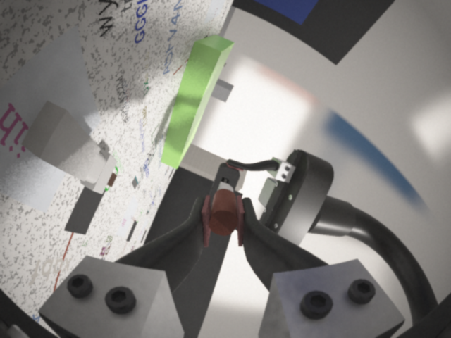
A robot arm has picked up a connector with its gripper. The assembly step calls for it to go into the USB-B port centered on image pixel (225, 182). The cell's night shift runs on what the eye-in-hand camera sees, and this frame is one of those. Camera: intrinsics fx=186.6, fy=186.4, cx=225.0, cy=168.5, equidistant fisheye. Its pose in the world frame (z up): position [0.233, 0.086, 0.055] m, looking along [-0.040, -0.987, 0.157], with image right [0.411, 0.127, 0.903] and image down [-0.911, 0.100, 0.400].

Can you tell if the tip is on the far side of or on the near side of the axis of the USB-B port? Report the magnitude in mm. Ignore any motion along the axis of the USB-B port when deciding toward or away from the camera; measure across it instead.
17 mm to the near side
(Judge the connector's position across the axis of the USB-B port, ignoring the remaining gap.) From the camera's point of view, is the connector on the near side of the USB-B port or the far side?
The near side.
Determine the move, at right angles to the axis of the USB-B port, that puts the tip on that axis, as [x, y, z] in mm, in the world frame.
[-15.9, -2.5, 6.8]
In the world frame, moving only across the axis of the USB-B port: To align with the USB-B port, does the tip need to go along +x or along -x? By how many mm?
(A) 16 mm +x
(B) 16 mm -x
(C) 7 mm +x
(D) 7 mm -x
B
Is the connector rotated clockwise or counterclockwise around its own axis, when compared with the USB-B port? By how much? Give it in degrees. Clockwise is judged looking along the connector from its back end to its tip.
Can't tell exactly from this view: probably between 17° clockwise and 11° counterclockwise. I'd look again from closer, or from another side.
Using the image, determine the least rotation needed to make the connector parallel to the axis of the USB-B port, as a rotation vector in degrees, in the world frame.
[0, 0, 0]
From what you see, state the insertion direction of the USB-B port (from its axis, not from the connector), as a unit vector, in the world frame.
[0.18, -0.98, 0.07]
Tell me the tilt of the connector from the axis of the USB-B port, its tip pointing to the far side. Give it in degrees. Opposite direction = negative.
0
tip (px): [224, 190]
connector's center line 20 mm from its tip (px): [224, 206]
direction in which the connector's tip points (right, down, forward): [0.01, -0.24, 0.97]
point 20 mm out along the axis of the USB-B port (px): [224, 190]
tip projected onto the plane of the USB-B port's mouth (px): [225, 163]
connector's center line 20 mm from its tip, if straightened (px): [224, 206]
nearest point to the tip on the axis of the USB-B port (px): [223, 219]
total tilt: 0°
